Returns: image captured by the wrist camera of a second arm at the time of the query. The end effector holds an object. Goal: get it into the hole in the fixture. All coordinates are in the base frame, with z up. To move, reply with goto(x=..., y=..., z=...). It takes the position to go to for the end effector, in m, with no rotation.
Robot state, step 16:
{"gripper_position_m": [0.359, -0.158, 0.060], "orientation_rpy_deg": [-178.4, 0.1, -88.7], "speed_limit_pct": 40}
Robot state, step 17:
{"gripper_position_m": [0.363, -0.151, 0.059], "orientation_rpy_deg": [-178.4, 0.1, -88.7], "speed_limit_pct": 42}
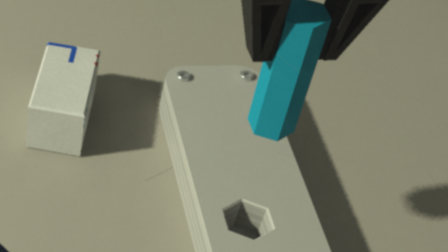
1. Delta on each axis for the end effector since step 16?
[0.004, 0.007, -0.001]
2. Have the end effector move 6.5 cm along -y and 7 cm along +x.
goto(x=0.433, y=-0.216, z=0.059)
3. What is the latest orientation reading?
[-178.4, 0.1, -88.7]
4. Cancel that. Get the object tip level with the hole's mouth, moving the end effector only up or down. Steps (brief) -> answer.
Now at [0.363, -0.151, 0.059]
Move by [0.000, 0.000, -0.026]
x: 0.363 + 0.000 = 0.363
y: -0.151 + 0.000 = -0.151
z: 0.059 - 0.026 = 0.033
Answer: goto(x=0.363, y=-0.151, z=0.033)
